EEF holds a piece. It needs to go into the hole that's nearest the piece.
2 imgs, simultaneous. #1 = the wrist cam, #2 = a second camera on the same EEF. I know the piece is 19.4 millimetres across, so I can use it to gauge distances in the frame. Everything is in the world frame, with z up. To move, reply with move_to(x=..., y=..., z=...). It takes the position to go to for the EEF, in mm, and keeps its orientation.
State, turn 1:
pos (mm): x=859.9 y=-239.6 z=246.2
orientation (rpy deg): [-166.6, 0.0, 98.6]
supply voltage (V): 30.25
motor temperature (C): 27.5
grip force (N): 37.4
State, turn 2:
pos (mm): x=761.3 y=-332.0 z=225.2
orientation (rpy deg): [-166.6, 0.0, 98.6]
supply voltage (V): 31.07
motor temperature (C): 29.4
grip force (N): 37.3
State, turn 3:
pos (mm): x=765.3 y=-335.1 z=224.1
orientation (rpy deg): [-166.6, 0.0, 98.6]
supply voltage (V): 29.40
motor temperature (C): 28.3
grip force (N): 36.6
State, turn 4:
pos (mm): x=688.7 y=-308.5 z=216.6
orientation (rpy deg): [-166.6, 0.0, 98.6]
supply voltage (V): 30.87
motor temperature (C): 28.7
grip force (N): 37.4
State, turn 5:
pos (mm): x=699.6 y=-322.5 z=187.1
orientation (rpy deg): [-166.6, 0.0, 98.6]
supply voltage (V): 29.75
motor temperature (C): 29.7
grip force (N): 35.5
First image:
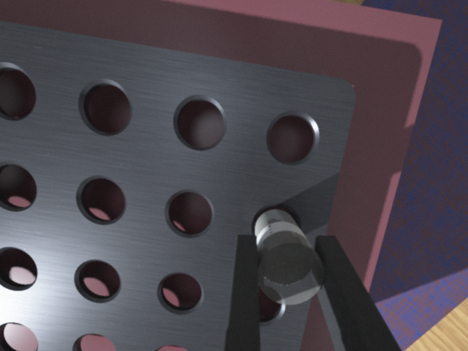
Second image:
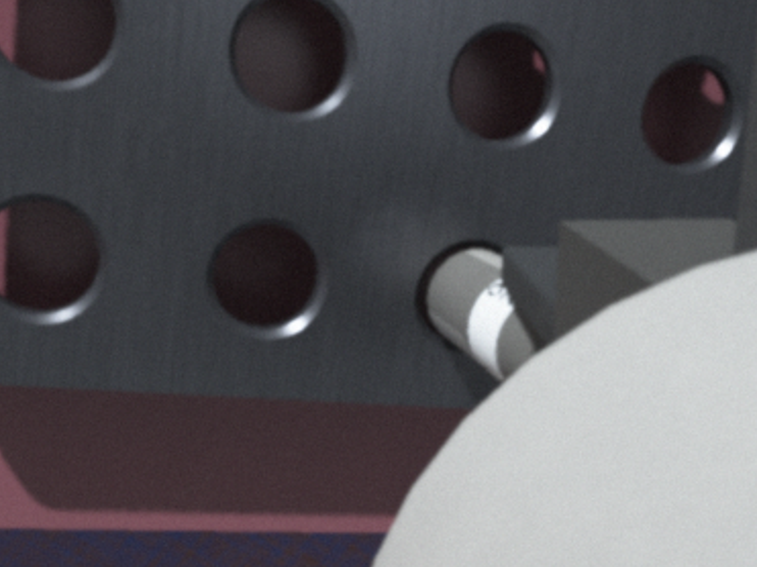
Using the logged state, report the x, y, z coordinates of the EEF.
x=699.6 y=-322.5 z=187.1

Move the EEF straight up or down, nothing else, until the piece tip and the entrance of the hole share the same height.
move_to(x=699.6, y=-322.5, z=185.9)

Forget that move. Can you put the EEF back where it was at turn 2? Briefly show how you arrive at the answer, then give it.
Now at x=699.6 y=-322.5 z=187.1
Move by x=61.7 y=-9.5 z=38.1
x: 699.6 + 61.7 = 761.3
y: -322.5 - 9.5 = -332.0
z: 187.1 + 38.1 = 225.2
=> move_to(x=761.3, y=-332.0, z=225.2)
